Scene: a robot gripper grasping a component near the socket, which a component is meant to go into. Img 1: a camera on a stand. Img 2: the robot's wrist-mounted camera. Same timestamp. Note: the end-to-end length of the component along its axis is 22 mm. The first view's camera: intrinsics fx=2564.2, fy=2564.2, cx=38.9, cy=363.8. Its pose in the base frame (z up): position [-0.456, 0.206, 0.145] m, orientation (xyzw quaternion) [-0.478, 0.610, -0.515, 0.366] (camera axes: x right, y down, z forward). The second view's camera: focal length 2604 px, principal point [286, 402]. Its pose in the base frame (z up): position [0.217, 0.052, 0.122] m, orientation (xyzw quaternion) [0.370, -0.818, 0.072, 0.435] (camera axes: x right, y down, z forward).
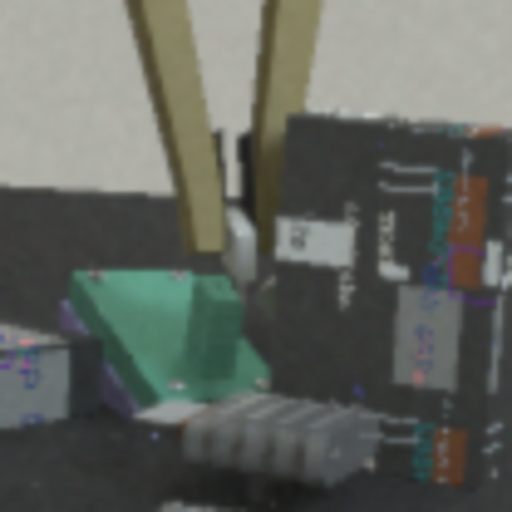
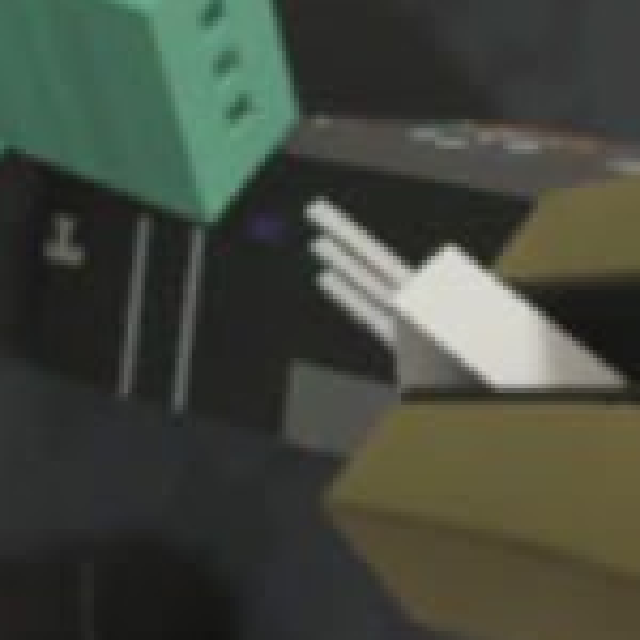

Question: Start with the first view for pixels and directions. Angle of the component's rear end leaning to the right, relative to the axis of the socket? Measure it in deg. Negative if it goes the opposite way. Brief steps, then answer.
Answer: Tip at [239, 296]
20 mm back along its center line: [237, 228]
If it were straight, that would be at [250, 221]
The difference has a component of 11.5 px to the left
At about 4.12 px/mm, that's 11.5 / 4.12 = 2.8 mm
Its rear end leans asin(2.8 / 20) = 8° that way, so its tip points to the right
Final answer: -8
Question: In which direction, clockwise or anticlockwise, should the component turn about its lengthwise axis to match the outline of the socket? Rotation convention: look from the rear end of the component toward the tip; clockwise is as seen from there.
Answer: Clockwise
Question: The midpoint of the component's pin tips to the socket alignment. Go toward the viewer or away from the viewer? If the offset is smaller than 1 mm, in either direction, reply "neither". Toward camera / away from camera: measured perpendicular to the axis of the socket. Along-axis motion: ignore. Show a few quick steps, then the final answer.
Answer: The first view: tip at [239, 296], socket at [219, 287]
The second view: tip at [319, 245], socket at [227, 67]
Let g be the gap along the axis, d the offset away from the first view's camera, and s the offset to the right in the first view
s ≈ 5.1 mm
In the first view it looks -1.6 mm out along the axis: 0.93 g + 0.37 d = -1.6
In the second view it looks 7.4 mm across the axis (down is positive): -0.86 d - 0.52 s = 7.4
Solving: g = 2.9 mm, d = -11.7 mm
Final answer: Away
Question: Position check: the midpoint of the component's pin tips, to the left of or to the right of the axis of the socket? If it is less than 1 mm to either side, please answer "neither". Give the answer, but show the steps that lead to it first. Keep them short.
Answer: Tip at [239, 296], socket at [219, 287]
Gap along the axis ≈ 3.0 mm
Pushed straight in, it lands at [237, 307]
Its miss has a component of 20.4 px to the right
Scale that way ≈ 4.01 px/mm
Offset = 20.4 / 4.01 = 5.1 mm
Final answer: Right
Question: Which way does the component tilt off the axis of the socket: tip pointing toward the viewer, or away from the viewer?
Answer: Away
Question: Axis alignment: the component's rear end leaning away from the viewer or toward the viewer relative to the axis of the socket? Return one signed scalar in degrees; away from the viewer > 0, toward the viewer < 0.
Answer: -14
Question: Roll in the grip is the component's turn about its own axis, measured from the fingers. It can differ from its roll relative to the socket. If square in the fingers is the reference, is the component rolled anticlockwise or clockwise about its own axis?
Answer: Anticlockwise
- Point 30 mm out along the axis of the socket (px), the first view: [236, 175]
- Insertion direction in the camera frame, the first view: [-0.11, 0.91, 0.40]
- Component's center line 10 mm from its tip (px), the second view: [452, 352]
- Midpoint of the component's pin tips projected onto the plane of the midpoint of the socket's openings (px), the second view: [273, 228]
